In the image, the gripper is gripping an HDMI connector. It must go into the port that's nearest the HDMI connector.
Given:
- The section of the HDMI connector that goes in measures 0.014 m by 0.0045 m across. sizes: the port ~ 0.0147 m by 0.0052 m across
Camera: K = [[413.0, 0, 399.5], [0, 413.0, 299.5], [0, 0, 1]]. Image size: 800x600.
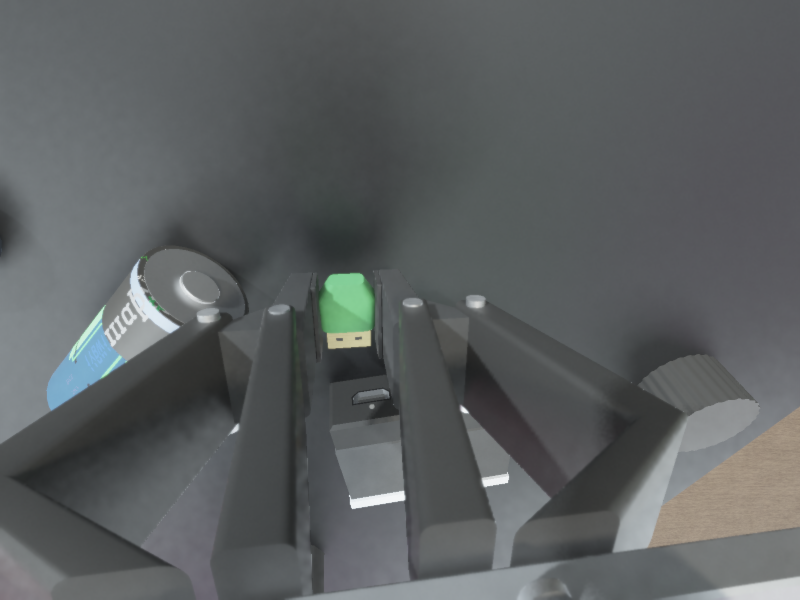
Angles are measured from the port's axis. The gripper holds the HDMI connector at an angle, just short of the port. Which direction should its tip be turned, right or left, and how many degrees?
Right, 7 degrees

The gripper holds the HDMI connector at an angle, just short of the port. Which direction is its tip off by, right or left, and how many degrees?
Left, 7 degrees

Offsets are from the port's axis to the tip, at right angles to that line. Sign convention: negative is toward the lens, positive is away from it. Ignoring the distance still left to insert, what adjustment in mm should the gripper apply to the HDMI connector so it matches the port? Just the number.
5.4

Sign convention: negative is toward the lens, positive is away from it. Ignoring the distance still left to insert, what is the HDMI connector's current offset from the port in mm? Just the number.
-5.4

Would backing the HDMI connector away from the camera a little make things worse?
No

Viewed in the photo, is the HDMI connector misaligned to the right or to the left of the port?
Left

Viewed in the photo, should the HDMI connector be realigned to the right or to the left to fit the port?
Right

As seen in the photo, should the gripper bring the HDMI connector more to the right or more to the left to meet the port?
It should bring it more to the right.
